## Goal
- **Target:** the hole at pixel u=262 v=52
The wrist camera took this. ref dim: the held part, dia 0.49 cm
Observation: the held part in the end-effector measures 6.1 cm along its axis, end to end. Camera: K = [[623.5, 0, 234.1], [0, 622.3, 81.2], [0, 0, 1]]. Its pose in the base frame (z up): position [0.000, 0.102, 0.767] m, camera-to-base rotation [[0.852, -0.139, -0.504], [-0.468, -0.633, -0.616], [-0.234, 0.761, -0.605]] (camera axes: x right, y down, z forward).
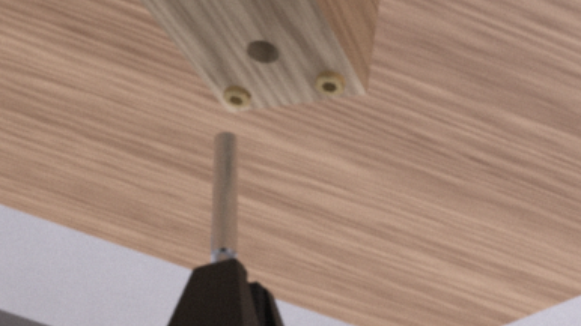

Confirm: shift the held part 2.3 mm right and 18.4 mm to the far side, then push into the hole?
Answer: No. That move goes the wrong way. Tilt the held part's rear end 12.4 degrees left and 7.5 degrees to the far side, pivoting on its leading end. Move the held part 2.3 mm right and 18.4 mm to the near side. Then guide it straight in.
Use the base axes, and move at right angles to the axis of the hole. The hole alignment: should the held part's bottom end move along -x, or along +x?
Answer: +x
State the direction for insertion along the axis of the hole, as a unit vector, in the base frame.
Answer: [0.00, 0.00, -1.00]
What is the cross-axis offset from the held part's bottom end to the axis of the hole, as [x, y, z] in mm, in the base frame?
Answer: [13.1, 13.1, 0.0]
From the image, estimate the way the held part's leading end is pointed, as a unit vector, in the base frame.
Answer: [-0.25, 0.03, -0.97]
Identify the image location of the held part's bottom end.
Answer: [225, 137]
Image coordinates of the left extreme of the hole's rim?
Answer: [246, 47]
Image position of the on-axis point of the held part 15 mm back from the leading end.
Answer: [224, 198]
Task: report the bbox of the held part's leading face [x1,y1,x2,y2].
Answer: [216, 131, 235, 143]
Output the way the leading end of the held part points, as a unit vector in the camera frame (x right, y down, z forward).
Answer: [0.00, -0.72, 0.69]
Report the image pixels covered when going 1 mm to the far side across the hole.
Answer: 3.4
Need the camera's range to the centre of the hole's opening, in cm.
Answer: 12.1 cm
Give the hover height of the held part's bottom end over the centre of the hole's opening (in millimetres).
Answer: 9.6
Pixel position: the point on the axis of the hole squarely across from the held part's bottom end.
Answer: [251, 90]
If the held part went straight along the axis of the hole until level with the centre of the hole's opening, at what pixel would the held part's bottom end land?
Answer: [236, 101]
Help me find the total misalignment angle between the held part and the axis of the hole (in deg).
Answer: 14.5
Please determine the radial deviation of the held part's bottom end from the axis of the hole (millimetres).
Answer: 18.5
